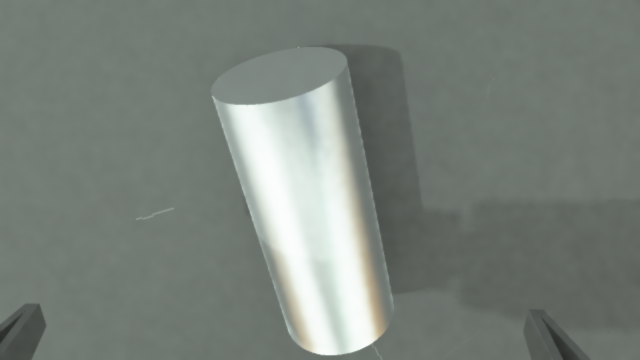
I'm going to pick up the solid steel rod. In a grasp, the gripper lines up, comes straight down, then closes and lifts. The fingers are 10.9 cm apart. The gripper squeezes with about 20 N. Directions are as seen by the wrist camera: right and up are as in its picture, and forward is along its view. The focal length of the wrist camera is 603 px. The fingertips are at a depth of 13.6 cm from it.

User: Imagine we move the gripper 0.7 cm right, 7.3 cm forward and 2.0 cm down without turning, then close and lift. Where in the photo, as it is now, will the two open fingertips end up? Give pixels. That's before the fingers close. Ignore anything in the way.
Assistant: (159, 325) and (473, 329)

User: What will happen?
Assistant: The fingers miss it, and close on air.
